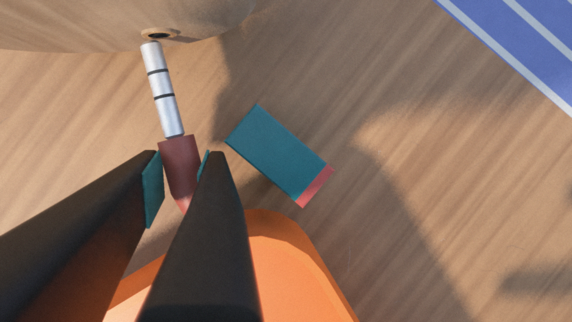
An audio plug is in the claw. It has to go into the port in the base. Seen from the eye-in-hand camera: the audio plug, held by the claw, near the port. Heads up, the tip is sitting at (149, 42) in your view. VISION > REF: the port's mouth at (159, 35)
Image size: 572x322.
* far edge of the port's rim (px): (159, 37)
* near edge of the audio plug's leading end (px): (149, 40)
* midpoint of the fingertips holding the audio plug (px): (185, 174)
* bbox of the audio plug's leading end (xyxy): [142, 39, 157, 44]
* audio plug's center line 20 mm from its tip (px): (167, 106)
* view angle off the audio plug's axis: 76 deg
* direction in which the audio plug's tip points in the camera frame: [-0.24, -0.97, -0.08]
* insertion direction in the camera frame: [-0.09, -0.99, -0.06]
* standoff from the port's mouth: 1.8 mm
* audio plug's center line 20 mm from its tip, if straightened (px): (157, 108)
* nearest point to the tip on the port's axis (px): (160, 41)
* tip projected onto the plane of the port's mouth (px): (149, 36)
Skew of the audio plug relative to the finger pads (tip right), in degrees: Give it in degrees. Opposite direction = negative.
-15
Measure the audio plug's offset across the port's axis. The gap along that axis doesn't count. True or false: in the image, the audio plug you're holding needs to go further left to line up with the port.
False
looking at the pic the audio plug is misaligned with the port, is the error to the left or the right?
to the left
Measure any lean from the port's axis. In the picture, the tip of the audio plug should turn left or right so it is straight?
right
